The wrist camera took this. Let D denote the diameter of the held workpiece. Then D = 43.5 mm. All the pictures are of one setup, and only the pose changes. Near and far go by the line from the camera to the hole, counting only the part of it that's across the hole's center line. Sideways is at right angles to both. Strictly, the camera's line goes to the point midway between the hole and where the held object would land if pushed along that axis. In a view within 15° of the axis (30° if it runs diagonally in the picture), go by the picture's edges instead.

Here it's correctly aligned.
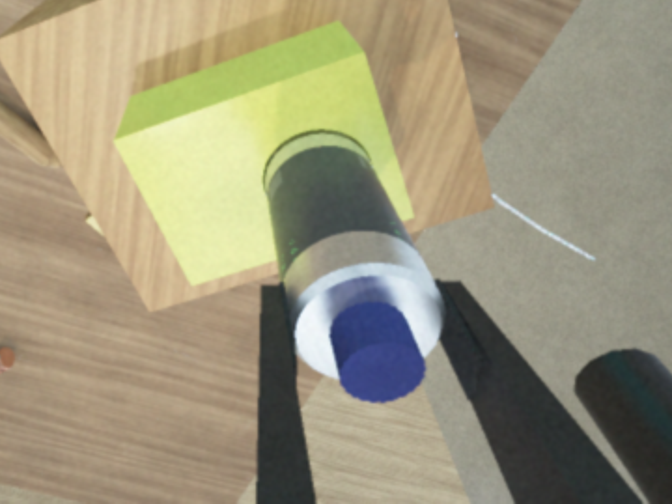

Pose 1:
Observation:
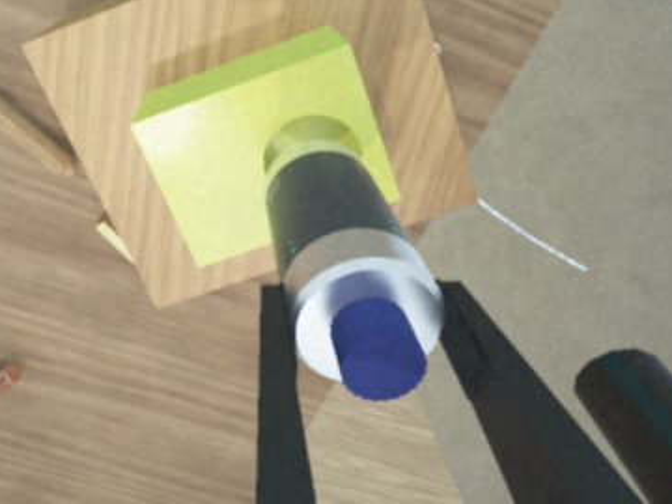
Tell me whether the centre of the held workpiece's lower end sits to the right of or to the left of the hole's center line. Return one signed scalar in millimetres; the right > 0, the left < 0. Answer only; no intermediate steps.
-2.6
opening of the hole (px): (312, 160)

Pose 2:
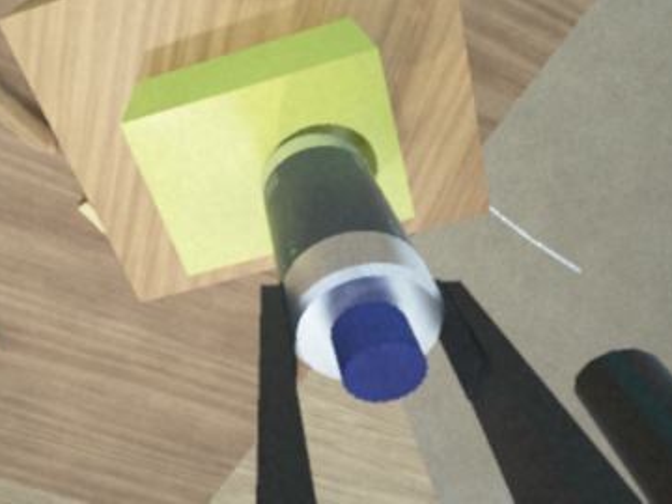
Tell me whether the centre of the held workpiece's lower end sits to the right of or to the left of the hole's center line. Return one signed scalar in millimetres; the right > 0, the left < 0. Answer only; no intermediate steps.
-4.2
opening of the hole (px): (322, 172)

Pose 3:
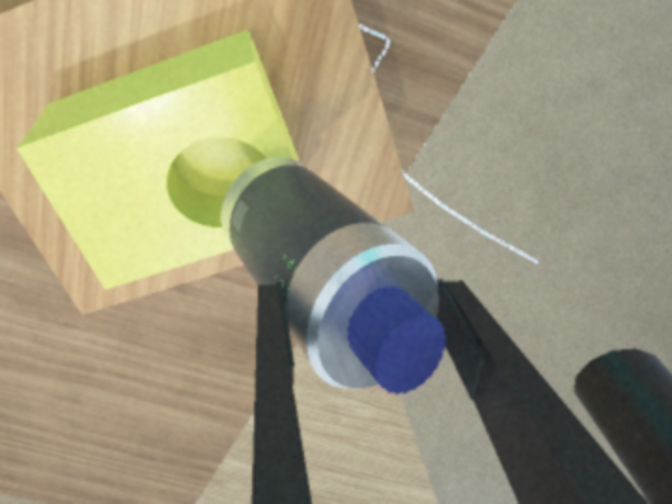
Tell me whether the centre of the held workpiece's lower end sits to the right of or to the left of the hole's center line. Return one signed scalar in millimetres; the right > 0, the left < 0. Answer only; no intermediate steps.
19.6
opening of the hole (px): (220, 184)

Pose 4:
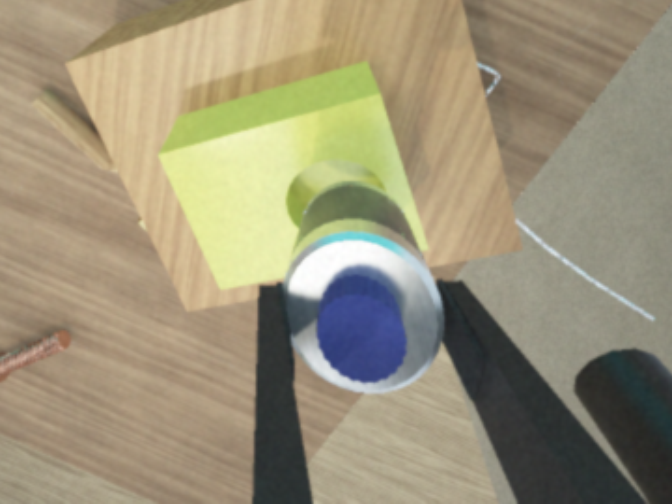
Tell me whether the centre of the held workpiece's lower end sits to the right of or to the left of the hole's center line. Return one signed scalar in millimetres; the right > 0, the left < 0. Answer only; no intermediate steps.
5.8
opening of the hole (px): (336, 203)

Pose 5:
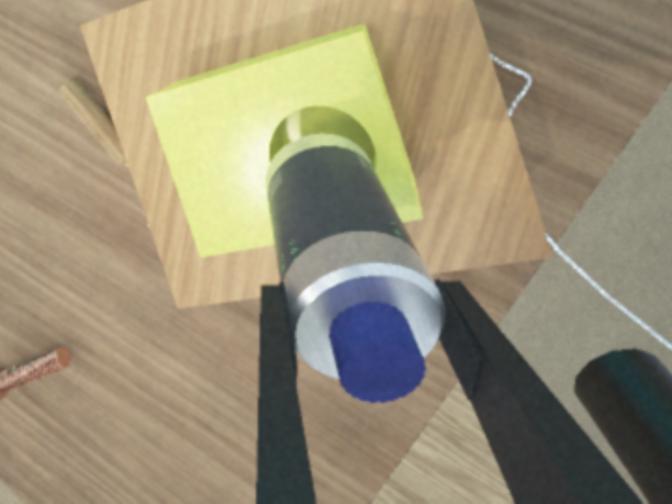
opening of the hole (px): (320, 157)

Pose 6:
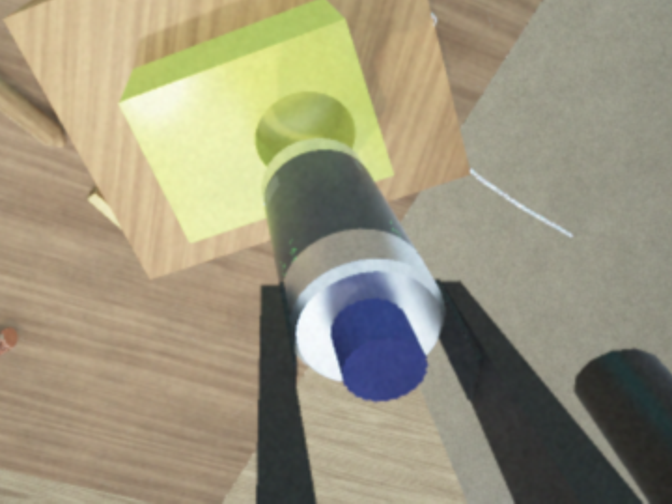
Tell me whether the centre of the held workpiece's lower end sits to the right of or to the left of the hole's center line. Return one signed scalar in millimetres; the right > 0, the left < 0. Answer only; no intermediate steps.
-3.1
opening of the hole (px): (305, 137)

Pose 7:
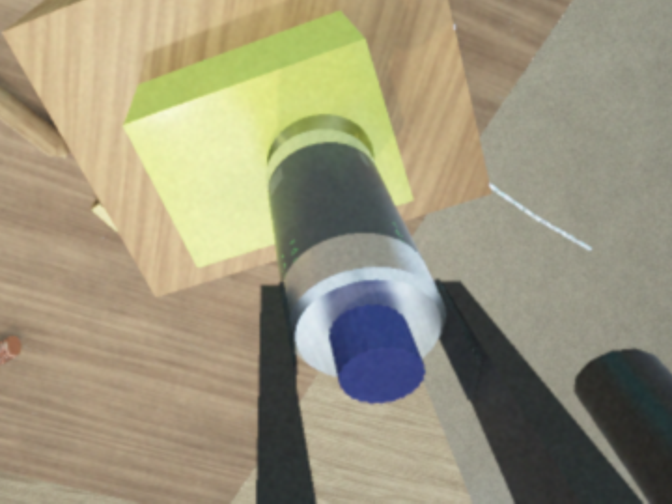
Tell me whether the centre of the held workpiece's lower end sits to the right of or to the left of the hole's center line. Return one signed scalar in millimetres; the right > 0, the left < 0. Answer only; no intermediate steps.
-2.1
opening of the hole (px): (320, 161)
